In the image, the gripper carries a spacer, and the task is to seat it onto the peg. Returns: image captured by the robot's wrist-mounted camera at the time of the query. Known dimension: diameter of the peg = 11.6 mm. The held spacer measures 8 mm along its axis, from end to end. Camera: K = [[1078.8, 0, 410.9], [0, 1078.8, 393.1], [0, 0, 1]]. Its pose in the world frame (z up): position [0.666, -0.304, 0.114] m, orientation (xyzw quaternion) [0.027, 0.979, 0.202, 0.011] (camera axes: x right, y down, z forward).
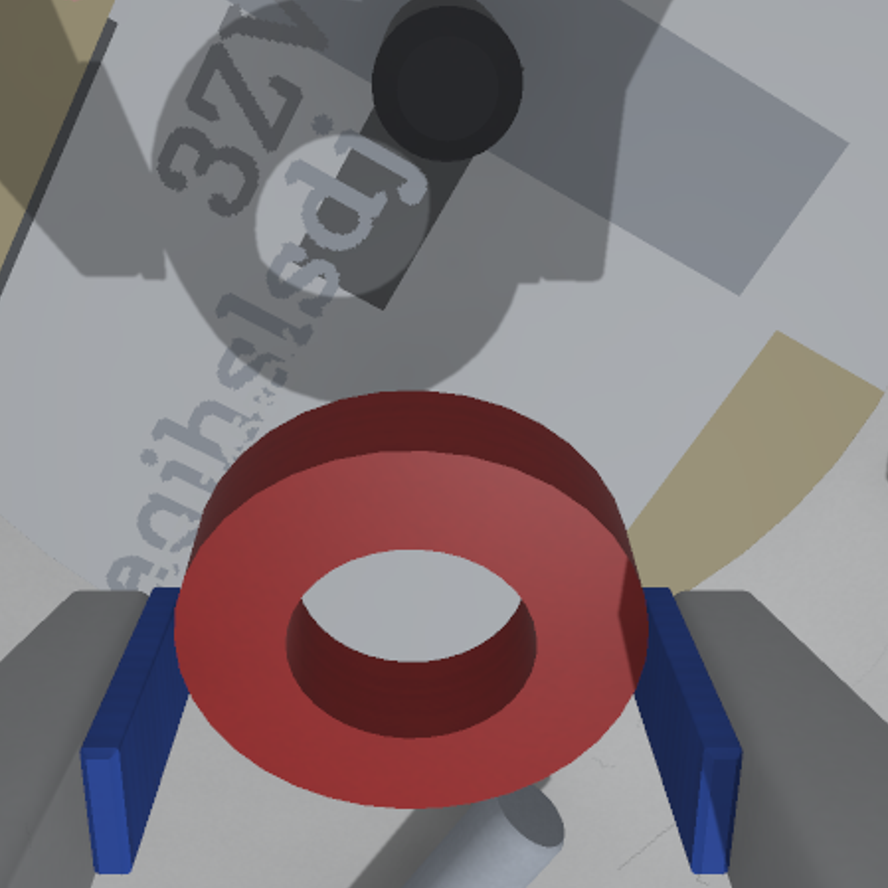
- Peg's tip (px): [447, 89]

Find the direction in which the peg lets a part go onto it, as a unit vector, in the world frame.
[0.00, 0.00, -1.00]

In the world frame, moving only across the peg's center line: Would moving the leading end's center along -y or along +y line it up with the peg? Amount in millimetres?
36.6 mm -y
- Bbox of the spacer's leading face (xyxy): [195, 388, 627, 730]

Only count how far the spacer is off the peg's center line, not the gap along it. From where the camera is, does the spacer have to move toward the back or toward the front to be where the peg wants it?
front

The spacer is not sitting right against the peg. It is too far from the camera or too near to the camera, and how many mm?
Too far from the camera, by 36.8 mm.
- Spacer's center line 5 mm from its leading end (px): [411, 618]
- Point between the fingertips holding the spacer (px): [411, 638]

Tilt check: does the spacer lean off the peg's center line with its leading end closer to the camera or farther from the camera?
Closer

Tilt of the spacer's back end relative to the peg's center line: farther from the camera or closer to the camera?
Farther
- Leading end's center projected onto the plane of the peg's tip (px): [412, 517]
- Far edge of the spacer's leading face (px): [414, 730]

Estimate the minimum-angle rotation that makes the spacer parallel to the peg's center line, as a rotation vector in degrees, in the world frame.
[6, 0, 0]
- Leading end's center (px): [411, 576]
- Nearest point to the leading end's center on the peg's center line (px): [450, 109]

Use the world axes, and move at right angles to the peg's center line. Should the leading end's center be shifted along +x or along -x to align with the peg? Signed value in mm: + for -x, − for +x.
4.7

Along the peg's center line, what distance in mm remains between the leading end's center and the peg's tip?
Unclear when looking along the axis: about 3 to 14 mm. A side view would help.
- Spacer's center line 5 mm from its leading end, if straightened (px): [410, 612]
